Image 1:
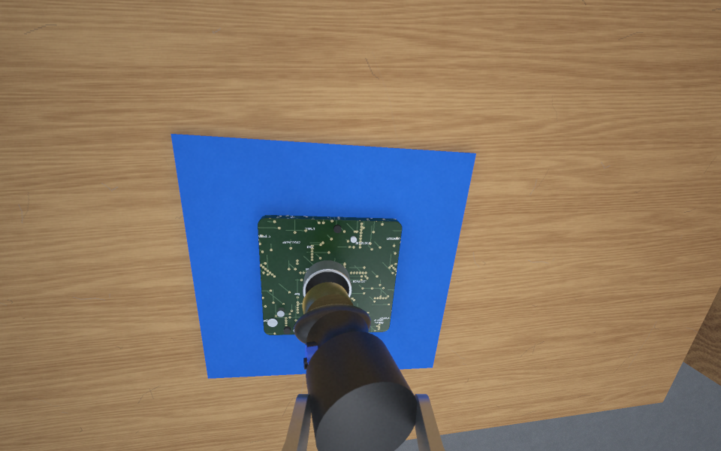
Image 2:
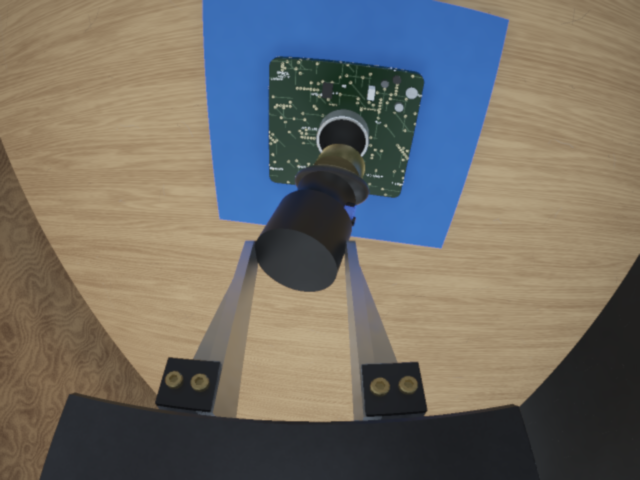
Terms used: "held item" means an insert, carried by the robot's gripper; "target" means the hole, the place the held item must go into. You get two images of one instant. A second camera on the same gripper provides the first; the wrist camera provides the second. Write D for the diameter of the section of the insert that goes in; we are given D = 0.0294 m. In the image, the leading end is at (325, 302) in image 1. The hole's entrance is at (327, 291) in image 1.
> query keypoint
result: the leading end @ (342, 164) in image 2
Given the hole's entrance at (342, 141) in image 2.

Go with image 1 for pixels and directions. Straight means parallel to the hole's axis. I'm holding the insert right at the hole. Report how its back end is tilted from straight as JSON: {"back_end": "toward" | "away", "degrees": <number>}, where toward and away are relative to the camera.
{"back_end": "toward", "degrees": 3}

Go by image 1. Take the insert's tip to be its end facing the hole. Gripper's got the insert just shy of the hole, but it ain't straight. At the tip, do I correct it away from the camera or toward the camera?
Toward

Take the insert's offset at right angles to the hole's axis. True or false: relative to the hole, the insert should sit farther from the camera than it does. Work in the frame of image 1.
True

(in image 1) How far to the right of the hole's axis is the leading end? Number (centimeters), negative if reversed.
-0.2
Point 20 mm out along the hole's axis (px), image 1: (328, 307)
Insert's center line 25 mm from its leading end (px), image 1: (333, 325)
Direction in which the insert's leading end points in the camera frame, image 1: [-0.29, -0.30, 0.91]
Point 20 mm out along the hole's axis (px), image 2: (340, 154)
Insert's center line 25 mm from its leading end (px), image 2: (331, 186)
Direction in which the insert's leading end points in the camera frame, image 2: [0.29, -0.65, 0.70]
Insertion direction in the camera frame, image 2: [0.12, -0.64, 0.76]
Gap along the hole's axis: 2.2 cm
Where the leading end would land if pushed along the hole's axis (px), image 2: (344, 148)
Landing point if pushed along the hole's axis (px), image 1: (325, 284)
